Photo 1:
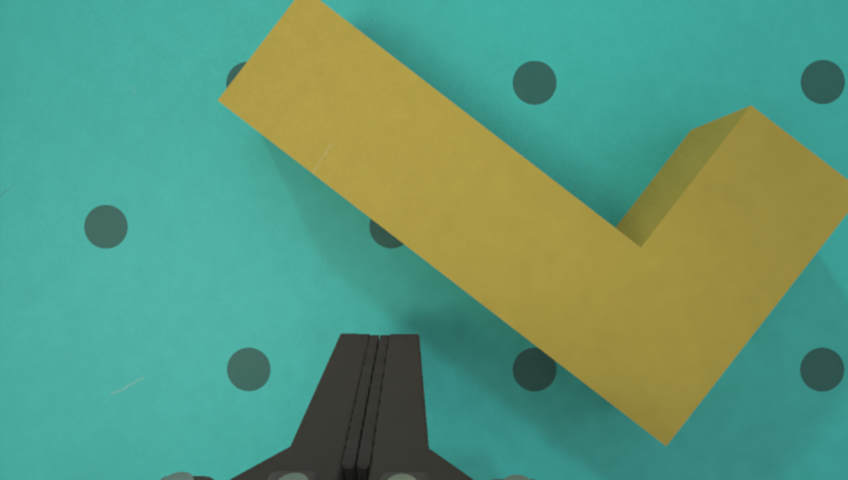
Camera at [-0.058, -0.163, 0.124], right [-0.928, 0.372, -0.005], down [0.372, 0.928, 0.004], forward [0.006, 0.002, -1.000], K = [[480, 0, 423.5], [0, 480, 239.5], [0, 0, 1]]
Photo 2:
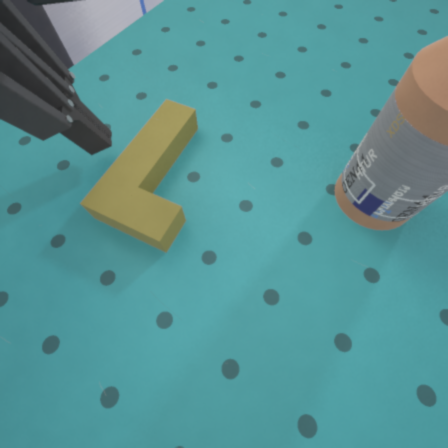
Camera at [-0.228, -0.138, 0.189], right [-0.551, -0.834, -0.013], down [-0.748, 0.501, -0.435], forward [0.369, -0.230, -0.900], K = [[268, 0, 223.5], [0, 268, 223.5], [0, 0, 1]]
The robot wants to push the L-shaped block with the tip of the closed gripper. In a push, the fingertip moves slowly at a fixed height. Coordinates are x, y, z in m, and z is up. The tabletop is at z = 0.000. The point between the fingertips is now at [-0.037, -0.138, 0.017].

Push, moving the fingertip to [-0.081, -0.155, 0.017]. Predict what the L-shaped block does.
It slides along with almost no turn.
